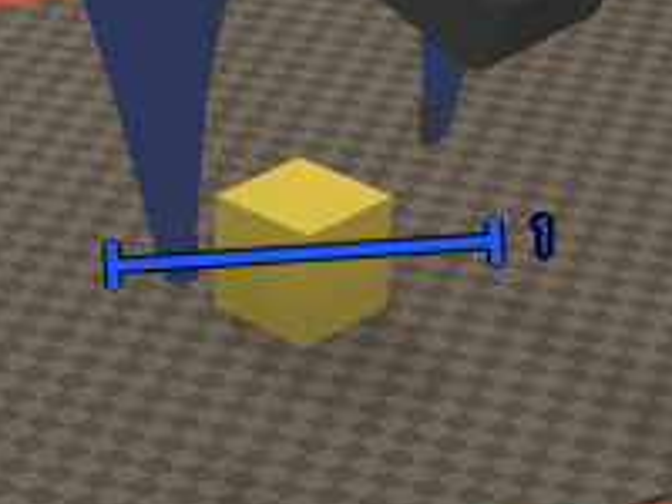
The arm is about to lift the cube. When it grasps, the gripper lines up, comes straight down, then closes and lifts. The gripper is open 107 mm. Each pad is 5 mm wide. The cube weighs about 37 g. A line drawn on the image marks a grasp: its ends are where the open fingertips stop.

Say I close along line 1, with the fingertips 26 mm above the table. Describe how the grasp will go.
It slips out as the fingers close.
